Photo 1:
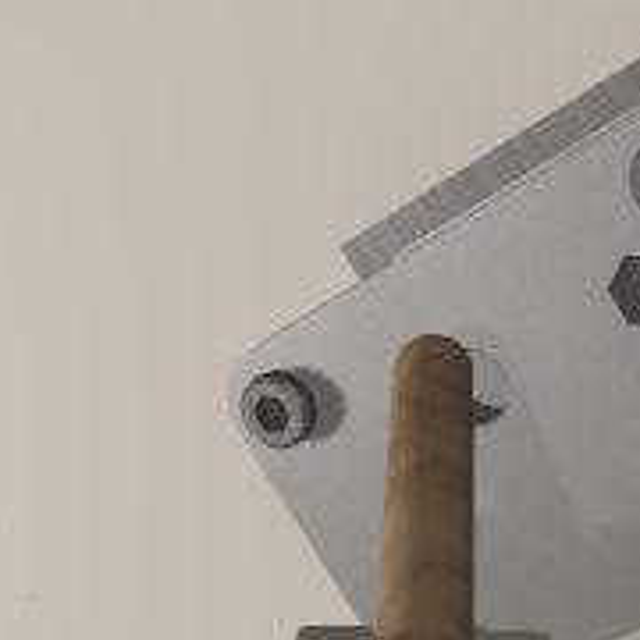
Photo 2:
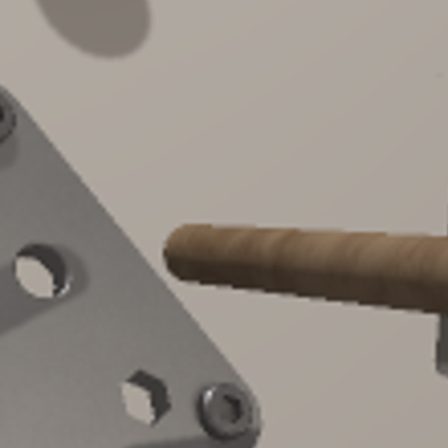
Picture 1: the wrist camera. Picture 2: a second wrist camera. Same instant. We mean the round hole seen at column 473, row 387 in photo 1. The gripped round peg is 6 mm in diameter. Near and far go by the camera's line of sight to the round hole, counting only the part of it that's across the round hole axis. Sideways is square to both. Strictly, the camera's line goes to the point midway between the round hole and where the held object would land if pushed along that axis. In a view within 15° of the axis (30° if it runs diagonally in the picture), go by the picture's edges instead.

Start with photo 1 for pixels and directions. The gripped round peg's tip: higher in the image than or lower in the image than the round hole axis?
higher

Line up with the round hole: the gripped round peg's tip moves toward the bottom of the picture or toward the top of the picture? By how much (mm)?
down, 3.0 mm

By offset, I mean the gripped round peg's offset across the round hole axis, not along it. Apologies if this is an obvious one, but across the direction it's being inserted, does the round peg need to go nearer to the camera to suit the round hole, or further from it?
further

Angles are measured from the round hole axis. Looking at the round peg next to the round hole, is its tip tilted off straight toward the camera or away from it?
Its tip is tilted off away from the camera.

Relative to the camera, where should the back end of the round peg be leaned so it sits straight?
Away from the camera

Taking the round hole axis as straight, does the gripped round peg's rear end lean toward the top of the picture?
no

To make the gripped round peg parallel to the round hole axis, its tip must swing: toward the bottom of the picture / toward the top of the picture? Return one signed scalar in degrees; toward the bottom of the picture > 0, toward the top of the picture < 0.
+19
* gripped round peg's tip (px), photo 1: (433, 369)
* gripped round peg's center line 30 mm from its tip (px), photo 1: (427, 569)
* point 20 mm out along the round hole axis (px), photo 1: (362, 477)
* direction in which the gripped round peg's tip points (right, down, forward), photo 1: [-0.01, -0.52, 0.86]
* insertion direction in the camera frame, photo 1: [0.41, -0.42, 0.81]
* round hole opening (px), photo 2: (42, 270)
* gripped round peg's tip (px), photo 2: (188, 253)
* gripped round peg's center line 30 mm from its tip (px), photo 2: (356, 267)
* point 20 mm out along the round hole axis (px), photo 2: (125, 195)
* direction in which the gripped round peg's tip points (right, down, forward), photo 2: [-0.45, -0.11, 0.89]
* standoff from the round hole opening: 16.7 mm
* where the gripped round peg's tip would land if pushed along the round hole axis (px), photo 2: (114, 309)
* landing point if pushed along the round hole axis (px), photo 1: (523, 299)

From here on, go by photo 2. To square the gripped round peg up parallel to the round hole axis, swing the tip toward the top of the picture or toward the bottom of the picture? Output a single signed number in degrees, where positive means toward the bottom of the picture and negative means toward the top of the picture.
+17

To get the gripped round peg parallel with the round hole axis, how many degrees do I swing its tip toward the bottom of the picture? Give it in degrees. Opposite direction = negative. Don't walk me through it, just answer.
+17
